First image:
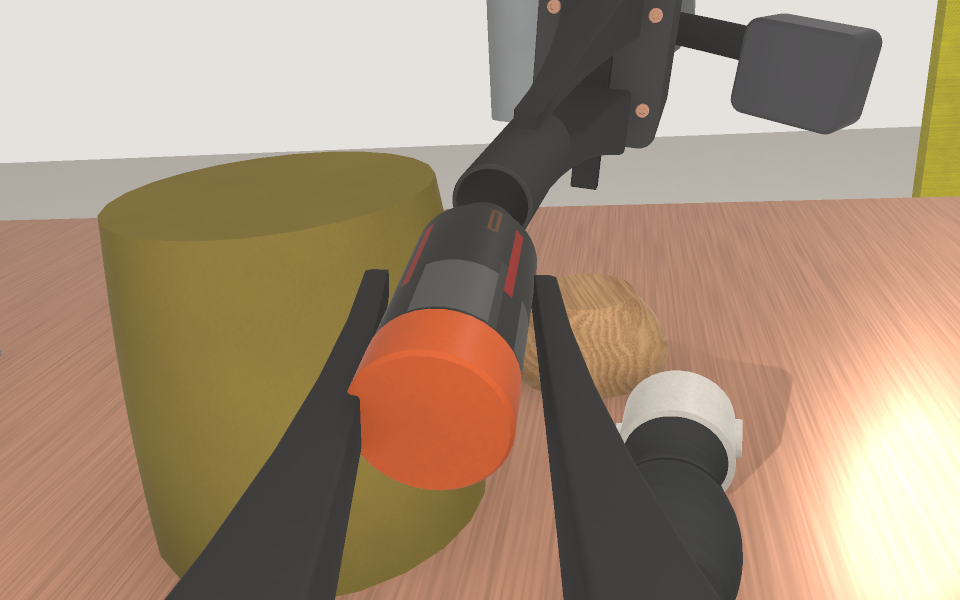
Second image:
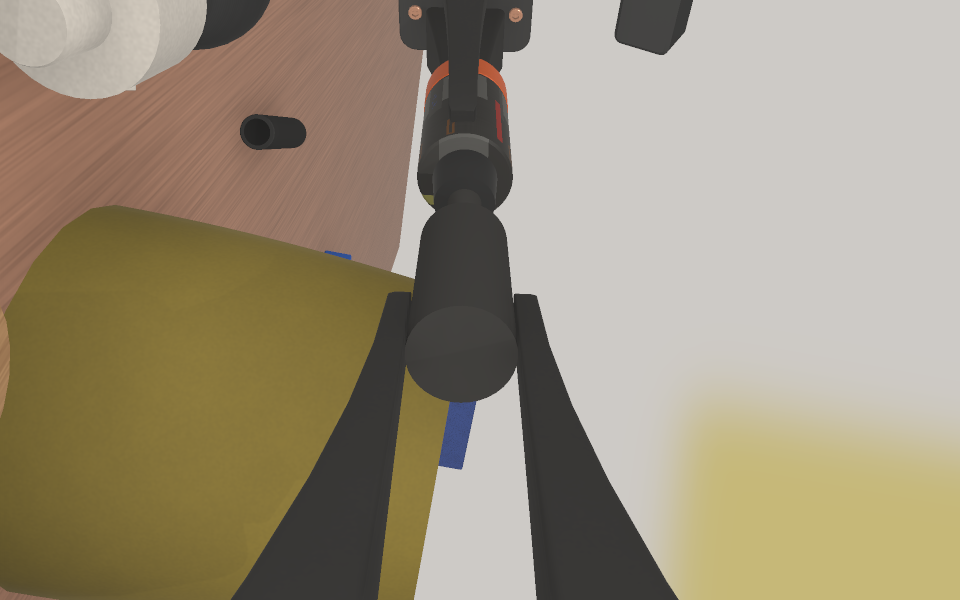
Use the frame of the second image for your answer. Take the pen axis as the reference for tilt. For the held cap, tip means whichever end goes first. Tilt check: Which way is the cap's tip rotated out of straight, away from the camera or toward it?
The tip is rotated 9° away from the camera.
